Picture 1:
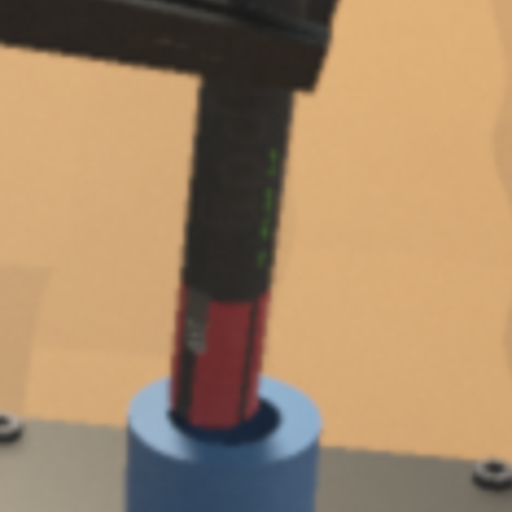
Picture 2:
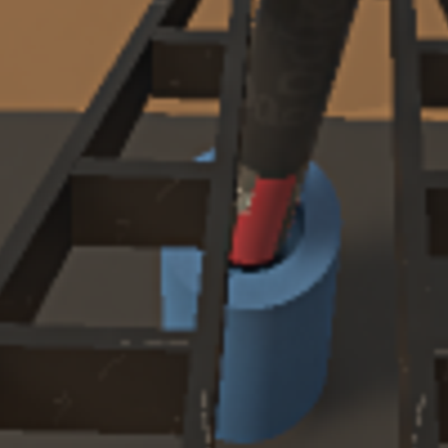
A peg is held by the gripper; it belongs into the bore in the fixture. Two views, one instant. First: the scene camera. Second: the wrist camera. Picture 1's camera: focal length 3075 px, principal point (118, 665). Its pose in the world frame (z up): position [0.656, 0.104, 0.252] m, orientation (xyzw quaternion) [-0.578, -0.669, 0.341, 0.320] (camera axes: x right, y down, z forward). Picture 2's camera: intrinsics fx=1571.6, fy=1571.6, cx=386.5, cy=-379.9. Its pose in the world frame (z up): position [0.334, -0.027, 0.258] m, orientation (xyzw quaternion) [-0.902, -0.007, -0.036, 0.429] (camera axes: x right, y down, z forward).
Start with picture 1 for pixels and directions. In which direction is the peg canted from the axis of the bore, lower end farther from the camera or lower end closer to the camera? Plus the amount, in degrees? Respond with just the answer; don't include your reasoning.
8 deg farther
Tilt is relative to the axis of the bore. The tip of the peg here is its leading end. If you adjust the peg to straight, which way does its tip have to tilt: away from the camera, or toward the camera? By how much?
Toward the camera, 8 degrees
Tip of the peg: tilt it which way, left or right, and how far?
2° to the right
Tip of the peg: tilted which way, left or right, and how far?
2° to the left
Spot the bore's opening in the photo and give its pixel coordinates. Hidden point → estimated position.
(224, 416)
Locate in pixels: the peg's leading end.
(211, 406)
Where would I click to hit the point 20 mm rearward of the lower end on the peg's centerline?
(226, 271)
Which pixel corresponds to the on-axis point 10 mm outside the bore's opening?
(229, 343)
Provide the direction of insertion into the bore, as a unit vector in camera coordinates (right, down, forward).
[-0.03, 0.83, 0.56]
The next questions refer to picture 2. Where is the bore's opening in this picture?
(251, 221)
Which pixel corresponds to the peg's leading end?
(245, 230)
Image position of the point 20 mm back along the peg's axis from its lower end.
(271, 136)
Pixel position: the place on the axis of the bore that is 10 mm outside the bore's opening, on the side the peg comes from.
(252, 178)
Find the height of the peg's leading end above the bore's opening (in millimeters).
0.8
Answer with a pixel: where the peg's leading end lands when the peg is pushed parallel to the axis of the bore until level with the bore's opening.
(245, 233)
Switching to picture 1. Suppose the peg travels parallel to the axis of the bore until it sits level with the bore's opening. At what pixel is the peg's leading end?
(211, 412)
